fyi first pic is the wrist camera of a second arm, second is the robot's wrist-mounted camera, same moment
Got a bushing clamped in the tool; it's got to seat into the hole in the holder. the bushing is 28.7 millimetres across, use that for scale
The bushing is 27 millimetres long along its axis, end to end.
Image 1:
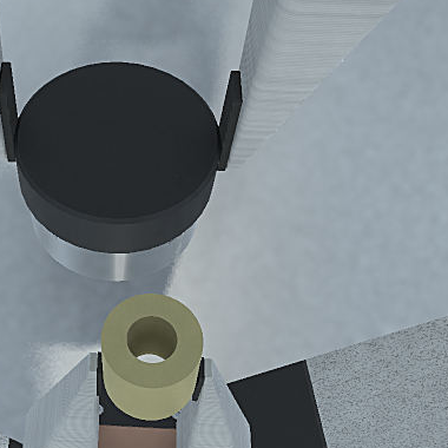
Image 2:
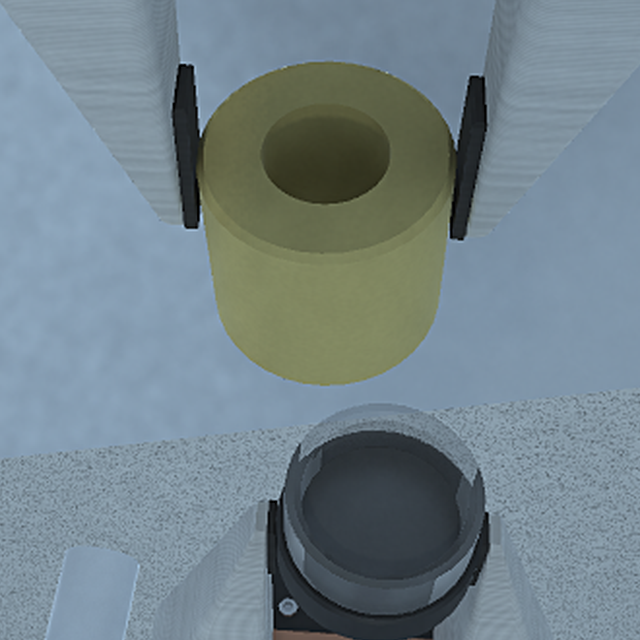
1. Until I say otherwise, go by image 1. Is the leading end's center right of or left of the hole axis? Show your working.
Leading end at (151, 339), hole at (114, 207)
Gap along the axis ≈ 64.0 mm
Pushed straight in, it lands at (172, 215)
Its miss has a component of 58.4 px right
Scale that way ≈ 4.82 px/mm
Offset = 58.4 / 4.82 = 12.1 mm
Final answer: Right
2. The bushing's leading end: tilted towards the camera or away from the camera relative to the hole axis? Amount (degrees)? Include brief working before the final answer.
Leading end at (151, 339)
20 mm back along its center line: (150, 366)
If it were straight, that would be at (147, 365)
The difference has a component of 1.0 px towards the camera
At about 3.14 px/mm, that's 1.0 / 3.14 = 0.3 mm
Its back end leans asin(0.3 / 20) = 1° that way, so its leading end points away from the camera
Final answer: Away, 1°
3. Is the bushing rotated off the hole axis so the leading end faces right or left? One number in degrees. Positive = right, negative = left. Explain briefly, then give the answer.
Leading end at (151, 339)
20 mm back along its center line: (150, 366)
If it were straight, that would be at (147, 365)
The difference has a component of 2.7 px right
At about 3.32 px/mm, that's 2.7 / 3.32 = 0.8 mm
Its back end leans asin(0.8 / 20) = 2° that way, so its leading end points left
Final answer: -2
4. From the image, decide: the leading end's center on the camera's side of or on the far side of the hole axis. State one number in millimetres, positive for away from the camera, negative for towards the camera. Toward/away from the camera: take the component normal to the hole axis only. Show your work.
Image 1: leading end at (151, 339), hole at (114, 207)
Image 2: leading end at (327, 286), hole at (384, 491)
Let g be the gap along the axis, d the offset away from image 1's camera, and s the offset to the right in image 1
s ≈ 12.1 mm
In image 1 it looks 36.4 mm out along the axis: 0.55 g - 0.83 d + 0.06 s = 36.4
In image 2 it looks 24.1 mm out along the axis: 0.42 g + 0.89 d - 0.19 s = 24.1
Solving: g = 64.0 mm, d = -0.6 mm
Final answer: -0.6
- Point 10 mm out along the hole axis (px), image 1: (113, 232)
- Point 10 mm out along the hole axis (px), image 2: (389, 466)
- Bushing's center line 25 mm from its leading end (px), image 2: (325, 163)
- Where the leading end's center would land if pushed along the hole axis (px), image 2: (314, 495)
